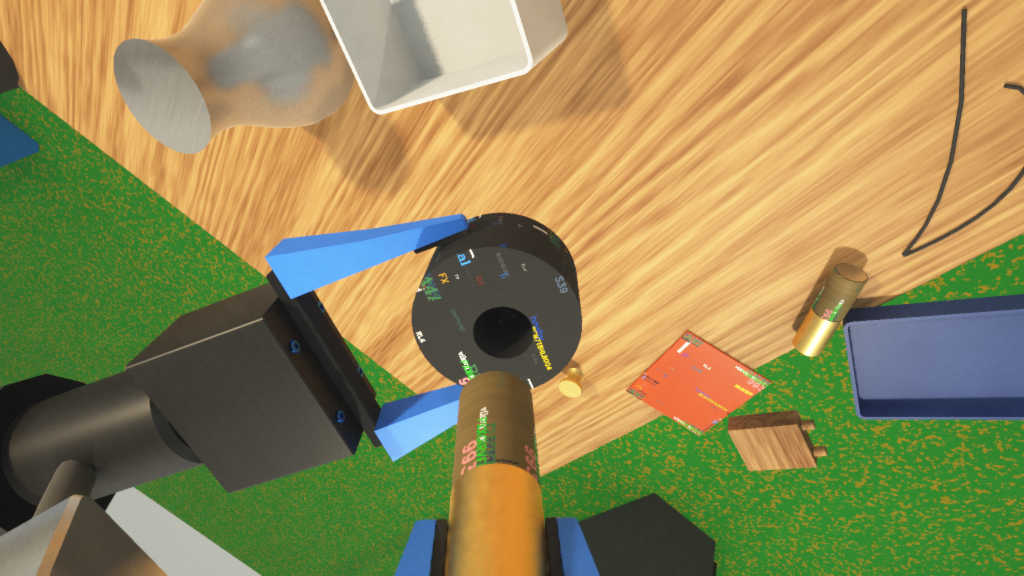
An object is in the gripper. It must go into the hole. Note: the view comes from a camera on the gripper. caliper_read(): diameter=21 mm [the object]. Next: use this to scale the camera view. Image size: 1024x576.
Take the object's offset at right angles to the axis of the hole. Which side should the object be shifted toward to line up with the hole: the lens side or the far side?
the far side

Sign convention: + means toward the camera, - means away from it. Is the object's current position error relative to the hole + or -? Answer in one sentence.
The error is +.

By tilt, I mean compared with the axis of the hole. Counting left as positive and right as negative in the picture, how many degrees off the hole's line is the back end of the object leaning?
-5°

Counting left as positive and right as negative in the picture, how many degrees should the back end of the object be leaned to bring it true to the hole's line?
5°

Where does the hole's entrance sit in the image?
(503, 333)

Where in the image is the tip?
(495, 400)

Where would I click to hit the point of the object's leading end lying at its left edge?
(459, 397)

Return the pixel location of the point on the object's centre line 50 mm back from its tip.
(496, 552)

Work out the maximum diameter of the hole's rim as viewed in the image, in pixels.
61 px

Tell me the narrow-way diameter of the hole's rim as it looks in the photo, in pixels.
51 px

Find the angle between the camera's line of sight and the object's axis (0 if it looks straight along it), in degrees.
38°

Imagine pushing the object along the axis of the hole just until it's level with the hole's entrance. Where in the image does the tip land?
(504, 326)

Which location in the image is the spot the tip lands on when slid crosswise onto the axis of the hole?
(493, 407)
